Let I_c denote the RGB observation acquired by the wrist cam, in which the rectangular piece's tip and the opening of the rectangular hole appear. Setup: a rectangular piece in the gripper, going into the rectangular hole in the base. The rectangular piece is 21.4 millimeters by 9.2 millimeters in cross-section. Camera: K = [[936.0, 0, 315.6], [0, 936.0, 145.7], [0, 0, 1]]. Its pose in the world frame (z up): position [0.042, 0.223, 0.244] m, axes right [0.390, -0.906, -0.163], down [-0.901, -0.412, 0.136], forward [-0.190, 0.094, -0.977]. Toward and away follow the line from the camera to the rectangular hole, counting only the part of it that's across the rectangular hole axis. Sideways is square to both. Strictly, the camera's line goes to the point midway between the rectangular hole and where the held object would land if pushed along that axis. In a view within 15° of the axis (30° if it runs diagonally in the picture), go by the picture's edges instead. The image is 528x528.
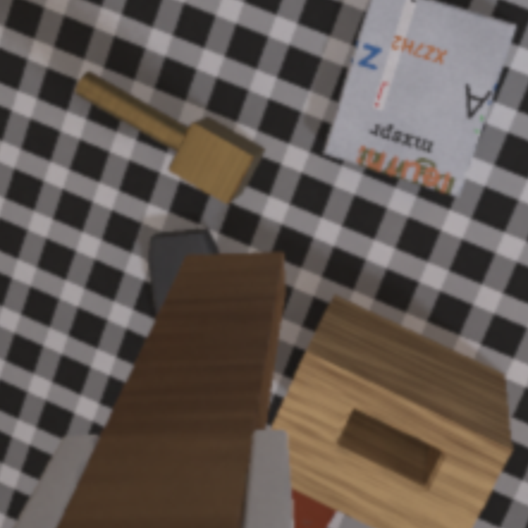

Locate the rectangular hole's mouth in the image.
(388, 449)
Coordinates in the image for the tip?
(236, 272)
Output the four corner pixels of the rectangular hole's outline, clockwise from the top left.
(352, 409), (442, 452), (424, 489), (335, 446)
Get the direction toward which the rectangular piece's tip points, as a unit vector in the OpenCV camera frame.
[0.02, -0.22, 0.98]
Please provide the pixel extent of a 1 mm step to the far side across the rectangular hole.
4.1
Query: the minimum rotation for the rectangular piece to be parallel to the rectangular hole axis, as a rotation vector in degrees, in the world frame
[-9, 1, 0]
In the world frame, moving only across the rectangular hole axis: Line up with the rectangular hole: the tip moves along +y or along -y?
-y
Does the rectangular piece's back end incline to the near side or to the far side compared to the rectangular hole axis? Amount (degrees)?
Far side, 1.1°
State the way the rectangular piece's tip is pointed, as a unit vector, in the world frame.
[0.02, 0.16, -0.99]
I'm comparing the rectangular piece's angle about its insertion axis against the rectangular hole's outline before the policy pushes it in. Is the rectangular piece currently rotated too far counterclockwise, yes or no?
Yes.
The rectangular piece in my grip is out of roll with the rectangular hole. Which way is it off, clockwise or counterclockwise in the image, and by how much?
Counterclockwise, by 25.4°.
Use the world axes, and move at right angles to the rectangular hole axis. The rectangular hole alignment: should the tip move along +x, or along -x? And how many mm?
-x, 25.0 mm
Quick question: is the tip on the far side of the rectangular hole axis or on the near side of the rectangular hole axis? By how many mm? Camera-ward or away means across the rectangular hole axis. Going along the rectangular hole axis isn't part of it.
Near side, 24.9 mm
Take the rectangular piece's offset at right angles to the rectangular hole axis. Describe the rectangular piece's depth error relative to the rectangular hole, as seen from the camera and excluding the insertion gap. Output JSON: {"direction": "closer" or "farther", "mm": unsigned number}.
{"direction": "closer", "mm": 24.9}
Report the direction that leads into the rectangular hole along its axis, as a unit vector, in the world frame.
[0.00, 0.00, -1.00]
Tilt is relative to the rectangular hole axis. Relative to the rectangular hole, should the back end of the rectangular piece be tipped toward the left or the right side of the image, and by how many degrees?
Toward the left side, 9.3 degrees
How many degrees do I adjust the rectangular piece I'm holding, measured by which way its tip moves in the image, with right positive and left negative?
9.3°
